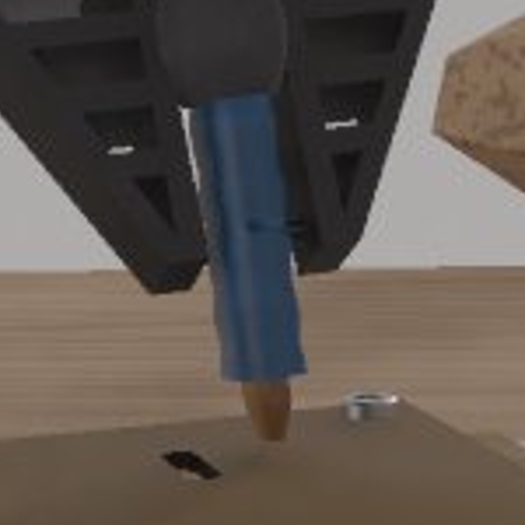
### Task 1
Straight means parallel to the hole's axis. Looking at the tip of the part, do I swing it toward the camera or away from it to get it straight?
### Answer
Away

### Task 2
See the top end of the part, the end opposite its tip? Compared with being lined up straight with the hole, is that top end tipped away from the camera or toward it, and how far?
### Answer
Away from the camera, 7.7 degrees.

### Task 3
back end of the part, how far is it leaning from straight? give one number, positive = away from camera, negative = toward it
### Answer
+7.7°

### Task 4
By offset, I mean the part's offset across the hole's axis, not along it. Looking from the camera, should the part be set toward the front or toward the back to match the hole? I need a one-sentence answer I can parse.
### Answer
It should be set toward the front.

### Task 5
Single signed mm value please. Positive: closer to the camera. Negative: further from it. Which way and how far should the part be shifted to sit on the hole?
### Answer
3

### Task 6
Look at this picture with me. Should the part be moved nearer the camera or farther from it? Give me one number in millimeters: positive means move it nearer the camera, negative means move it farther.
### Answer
+3 mm

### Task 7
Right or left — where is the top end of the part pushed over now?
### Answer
It is pushed over to the left.

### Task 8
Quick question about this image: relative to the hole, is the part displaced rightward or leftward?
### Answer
It's displaced rightward.

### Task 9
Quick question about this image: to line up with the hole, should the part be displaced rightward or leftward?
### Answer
It should be displaced leftward.

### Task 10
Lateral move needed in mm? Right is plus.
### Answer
-8 mm
